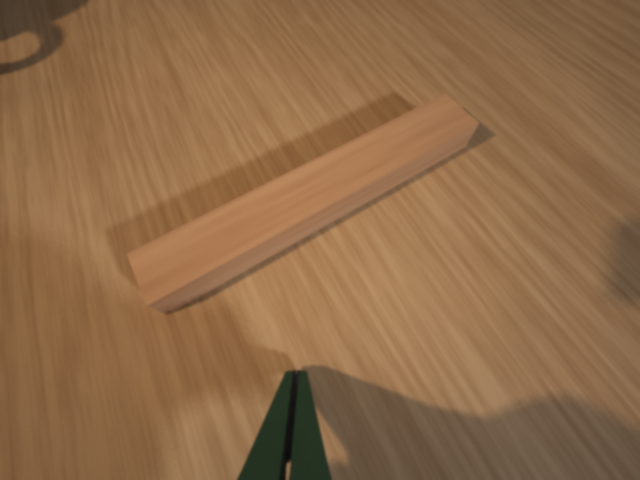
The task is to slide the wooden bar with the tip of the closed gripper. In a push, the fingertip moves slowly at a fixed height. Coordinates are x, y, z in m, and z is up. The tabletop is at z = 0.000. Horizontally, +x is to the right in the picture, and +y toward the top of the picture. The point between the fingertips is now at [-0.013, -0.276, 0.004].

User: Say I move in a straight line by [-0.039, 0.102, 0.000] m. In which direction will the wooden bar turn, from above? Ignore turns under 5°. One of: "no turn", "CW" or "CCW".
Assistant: CW
